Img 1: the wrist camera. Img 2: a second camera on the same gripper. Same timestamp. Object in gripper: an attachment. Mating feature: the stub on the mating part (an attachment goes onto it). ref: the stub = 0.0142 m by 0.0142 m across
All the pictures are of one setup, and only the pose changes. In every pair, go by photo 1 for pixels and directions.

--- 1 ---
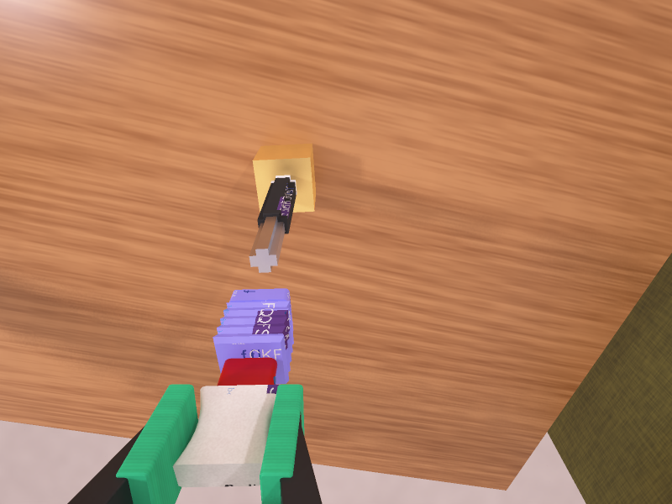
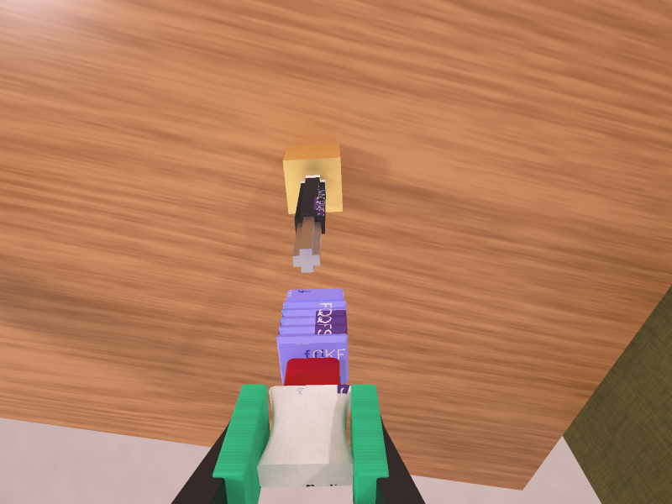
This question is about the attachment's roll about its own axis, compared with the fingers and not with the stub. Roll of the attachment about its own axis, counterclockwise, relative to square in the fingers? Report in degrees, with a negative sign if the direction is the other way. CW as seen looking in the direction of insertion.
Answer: 2
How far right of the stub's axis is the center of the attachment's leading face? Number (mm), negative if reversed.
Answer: 6.2
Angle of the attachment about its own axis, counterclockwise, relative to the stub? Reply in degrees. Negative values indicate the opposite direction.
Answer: -1
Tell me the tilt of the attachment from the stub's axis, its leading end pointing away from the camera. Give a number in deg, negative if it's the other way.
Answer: -1
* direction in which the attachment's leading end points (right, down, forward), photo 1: [0.00, -0.48, 0.88]

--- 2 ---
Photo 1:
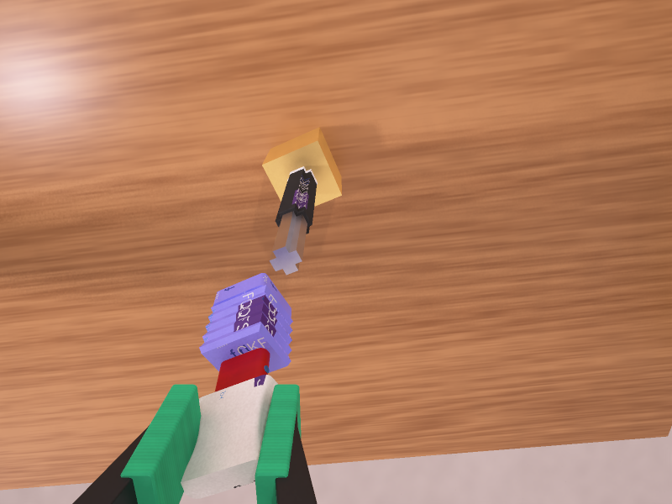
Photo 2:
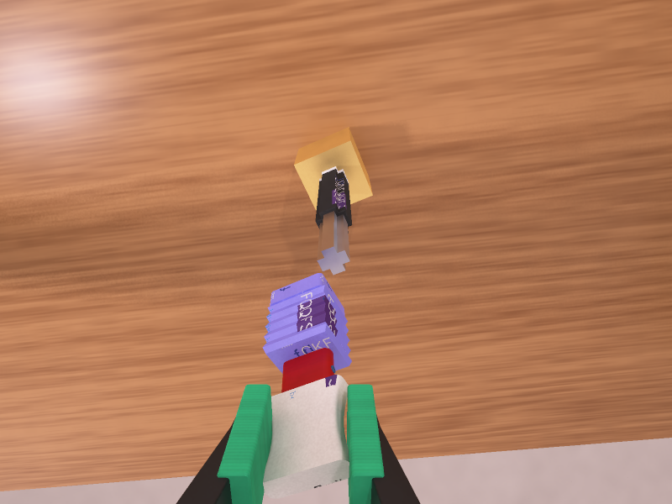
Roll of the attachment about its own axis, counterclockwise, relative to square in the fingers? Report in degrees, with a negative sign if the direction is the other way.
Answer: 25
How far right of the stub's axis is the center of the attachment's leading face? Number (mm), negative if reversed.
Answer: -8.9
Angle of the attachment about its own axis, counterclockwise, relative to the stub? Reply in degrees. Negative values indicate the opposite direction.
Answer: 2
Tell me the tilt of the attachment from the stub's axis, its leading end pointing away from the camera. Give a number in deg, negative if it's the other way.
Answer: -5
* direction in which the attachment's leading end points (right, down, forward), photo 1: [-0.05, -0.57, 0.82]

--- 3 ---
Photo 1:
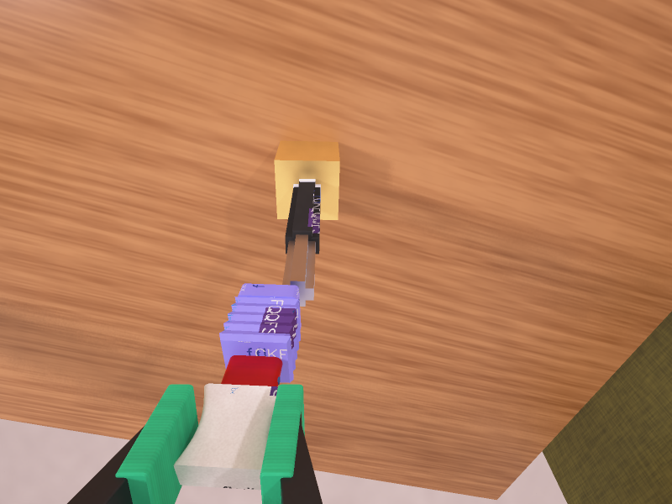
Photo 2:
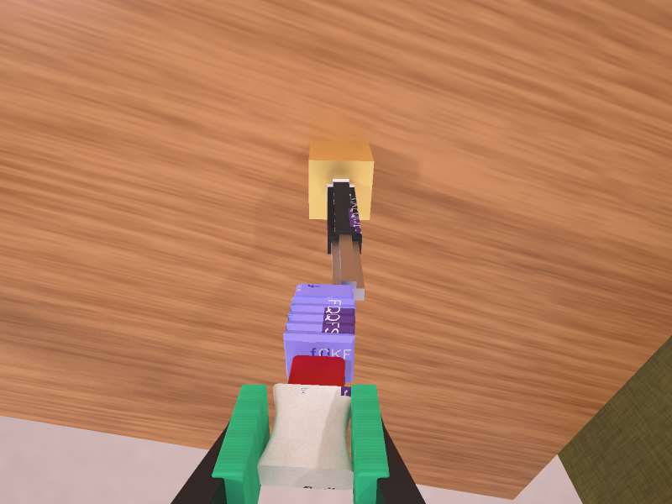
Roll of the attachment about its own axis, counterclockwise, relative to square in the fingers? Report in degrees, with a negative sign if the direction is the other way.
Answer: 0
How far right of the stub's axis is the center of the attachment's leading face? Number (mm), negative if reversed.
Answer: -10.2
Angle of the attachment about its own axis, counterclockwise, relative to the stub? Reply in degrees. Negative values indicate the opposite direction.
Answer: 1
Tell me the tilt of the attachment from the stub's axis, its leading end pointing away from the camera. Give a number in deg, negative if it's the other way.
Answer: -1
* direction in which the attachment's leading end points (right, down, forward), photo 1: [0.06, -0.53, 0.85]

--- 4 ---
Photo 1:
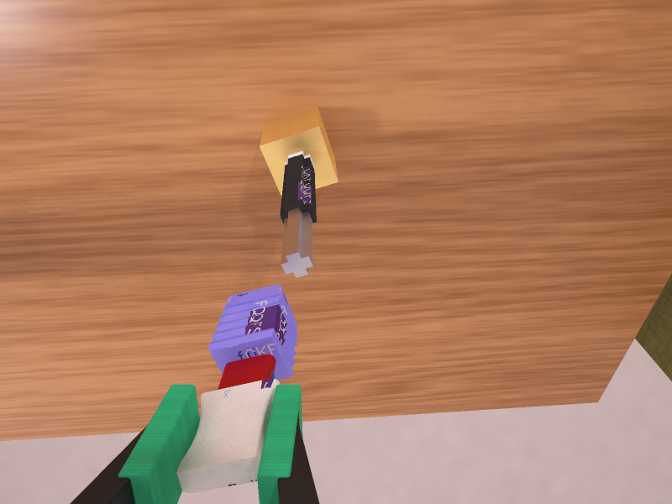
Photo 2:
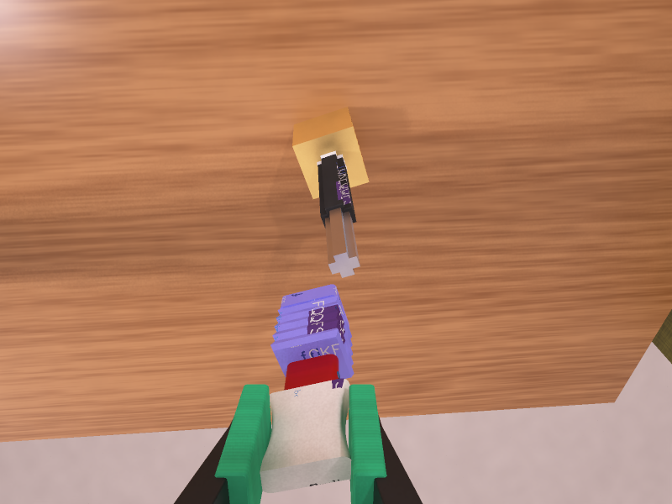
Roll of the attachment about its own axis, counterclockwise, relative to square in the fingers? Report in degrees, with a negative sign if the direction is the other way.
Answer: 16
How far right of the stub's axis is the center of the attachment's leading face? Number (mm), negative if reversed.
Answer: -13.4
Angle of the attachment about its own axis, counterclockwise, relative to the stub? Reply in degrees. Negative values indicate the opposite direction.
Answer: -1
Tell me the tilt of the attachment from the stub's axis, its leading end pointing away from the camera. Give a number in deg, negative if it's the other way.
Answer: 7
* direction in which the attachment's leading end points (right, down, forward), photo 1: [0.00, -0.48, 0.88]

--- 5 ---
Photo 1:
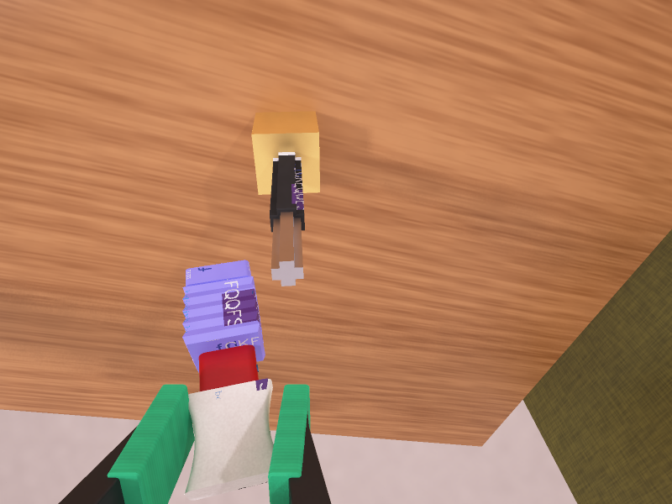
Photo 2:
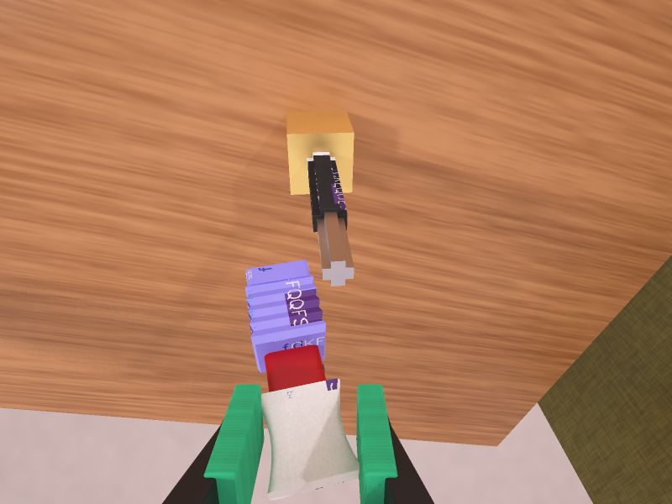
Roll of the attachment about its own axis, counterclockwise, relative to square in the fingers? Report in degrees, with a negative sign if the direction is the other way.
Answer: -2
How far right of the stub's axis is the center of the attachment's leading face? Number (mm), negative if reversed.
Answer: -26.8
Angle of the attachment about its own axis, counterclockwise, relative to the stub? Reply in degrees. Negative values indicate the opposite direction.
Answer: 0
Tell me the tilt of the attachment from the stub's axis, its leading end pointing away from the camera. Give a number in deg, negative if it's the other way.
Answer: -10
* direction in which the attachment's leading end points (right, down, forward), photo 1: [-0.23, -0.73, 0.65]
